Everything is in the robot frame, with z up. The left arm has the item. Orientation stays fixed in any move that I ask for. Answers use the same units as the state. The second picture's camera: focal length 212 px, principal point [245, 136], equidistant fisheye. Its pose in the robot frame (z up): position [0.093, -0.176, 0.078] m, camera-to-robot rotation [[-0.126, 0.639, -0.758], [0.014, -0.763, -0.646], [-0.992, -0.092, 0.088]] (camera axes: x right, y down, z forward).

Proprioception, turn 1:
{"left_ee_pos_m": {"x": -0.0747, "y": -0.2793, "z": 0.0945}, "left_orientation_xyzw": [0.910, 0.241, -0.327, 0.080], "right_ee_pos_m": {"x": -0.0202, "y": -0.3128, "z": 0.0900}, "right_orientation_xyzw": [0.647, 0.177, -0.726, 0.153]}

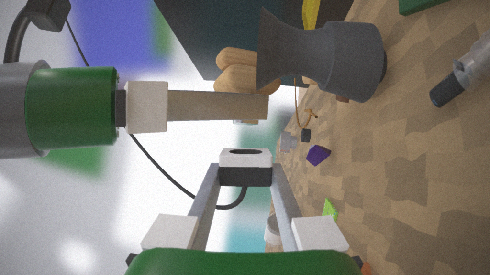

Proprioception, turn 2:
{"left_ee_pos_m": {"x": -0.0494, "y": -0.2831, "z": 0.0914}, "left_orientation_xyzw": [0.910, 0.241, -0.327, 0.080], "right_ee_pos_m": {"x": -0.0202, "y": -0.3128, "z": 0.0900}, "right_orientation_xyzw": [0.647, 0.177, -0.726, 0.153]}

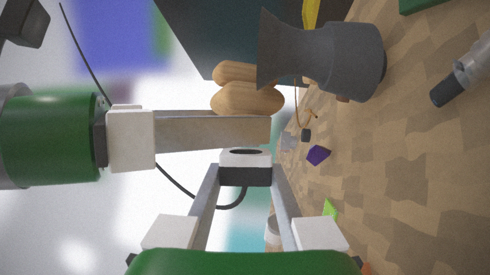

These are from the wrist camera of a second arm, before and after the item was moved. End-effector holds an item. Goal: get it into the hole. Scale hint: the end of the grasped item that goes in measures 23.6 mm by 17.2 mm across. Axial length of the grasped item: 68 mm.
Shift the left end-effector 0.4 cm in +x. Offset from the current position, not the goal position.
{"x": 0.0040, "y": 0.0000, "z": 0.0000}
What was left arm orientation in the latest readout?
[0.910, 0.241, -0.327, 0.080]
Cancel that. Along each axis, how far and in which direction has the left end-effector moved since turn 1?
{"x": 0.0253, "y": -0.0038, "z": -0.0031}
